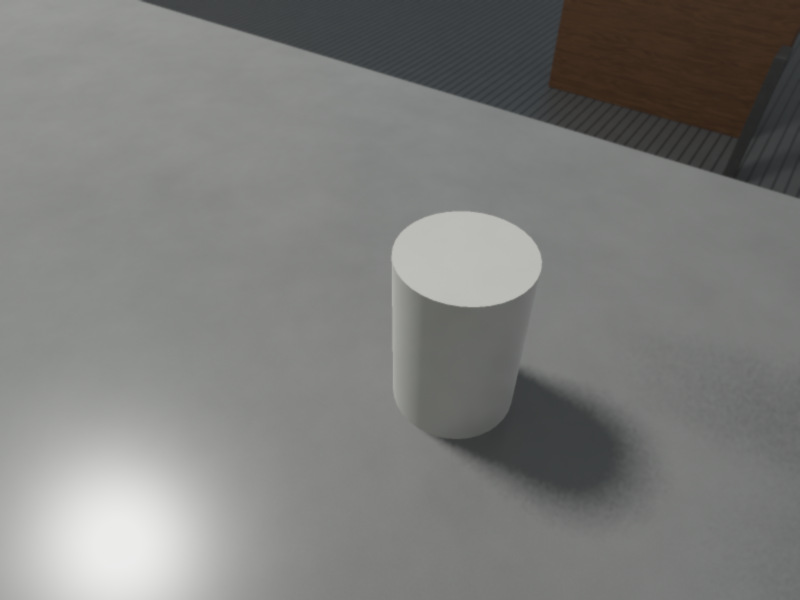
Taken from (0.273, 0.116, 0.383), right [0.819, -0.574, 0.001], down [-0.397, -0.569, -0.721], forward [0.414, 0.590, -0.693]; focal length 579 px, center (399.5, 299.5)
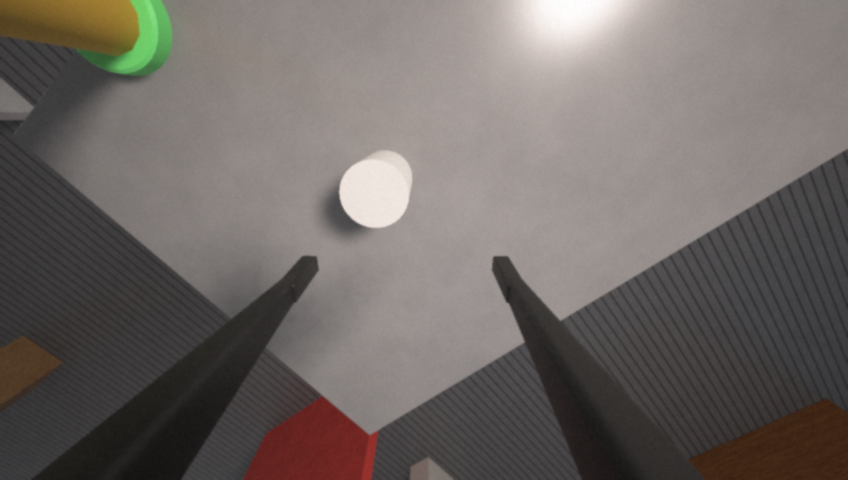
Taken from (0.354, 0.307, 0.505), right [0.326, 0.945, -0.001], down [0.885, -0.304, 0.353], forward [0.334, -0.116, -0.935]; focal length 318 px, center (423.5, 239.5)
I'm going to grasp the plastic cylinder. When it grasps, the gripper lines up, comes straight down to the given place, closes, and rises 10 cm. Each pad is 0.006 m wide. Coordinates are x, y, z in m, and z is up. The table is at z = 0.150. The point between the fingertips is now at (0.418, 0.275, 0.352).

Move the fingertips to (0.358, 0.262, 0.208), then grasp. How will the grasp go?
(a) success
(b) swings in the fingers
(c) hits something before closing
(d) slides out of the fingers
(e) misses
e

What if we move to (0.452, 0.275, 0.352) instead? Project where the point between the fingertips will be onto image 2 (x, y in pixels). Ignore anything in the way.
(426, 315)

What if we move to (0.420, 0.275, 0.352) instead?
(407, 266)
